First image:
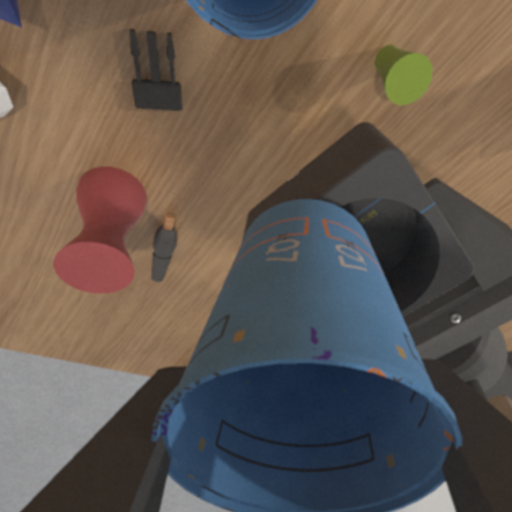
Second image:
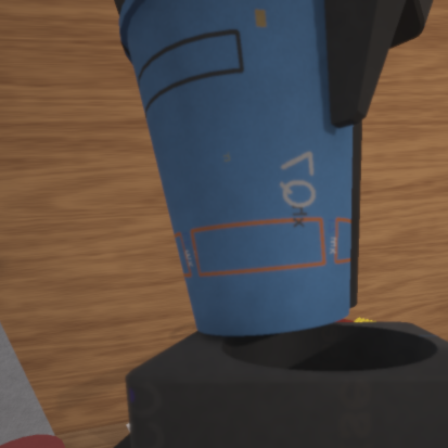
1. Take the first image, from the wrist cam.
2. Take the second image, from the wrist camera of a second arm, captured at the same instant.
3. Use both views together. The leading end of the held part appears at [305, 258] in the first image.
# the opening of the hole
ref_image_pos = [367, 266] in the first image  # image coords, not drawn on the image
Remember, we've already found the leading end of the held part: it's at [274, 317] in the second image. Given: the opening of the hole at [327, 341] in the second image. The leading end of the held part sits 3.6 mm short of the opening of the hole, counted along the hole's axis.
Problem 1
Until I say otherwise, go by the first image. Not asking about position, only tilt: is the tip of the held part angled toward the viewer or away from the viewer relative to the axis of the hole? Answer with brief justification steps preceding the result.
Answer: If it were straight, the held part would be seen about 29° from end-on
It's seen about 33° from end-on
Its rear end leans 33 - 29 = 4° away from the viewer, so its tip points toward the viewer
Answer: toward
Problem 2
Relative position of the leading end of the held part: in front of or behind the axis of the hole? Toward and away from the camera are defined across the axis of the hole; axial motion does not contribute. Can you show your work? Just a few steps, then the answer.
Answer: The first image: tip at [305, 258], hole at [367, 266]
The second image: tip at [274, 317], hole at [327, 341]
Let g be the gap along the axis, d the offset away from the first image's camera, and s the offset to the right in the first image
s ≈ -22.0 mm
In the first image it looks -10.3 mm out along the axis: 0.54 g + 0.84 d + 0.12 s = -10.3
In the second image it looks 7.3 mm out along the axis: 0.98 g - 0.19 d - 0.07 s = 7.3
Solving: g = 3.7 mm, d = -11.5 mm
Answer: in front
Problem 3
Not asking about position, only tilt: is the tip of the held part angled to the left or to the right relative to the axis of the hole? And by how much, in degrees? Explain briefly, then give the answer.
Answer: Tip at [305, 258]
50 mm back along its center line: [304, 364]
If it were straight, that would be at [314, 354]
The difference has a component of 12.3 px to the left
At about 3.85 px/mm, that's 12.3 / 3.85 = 3.2 mm
Its rear end leans asin(3.2 / 50) = 4° that way, so its tip points to the right
Answer: 4° right
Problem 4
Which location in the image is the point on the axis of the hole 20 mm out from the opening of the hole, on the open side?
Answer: [378, 296]
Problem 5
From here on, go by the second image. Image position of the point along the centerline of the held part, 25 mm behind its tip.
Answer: [265, 236]
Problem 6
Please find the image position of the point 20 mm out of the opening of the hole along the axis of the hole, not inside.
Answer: [327, 264]
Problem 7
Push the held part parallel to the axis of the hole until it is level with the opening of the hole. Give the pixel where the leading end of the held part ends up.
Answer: [274, 329]
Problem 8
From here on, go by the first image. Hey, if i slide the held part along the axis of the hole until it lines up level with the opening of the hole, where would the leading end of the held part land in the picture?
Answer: [304, 254]
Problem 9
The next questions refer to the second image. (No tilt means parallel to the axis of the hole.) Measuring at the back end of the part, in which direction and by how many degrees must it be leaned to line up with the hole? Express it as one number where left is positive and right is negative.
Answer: -5°
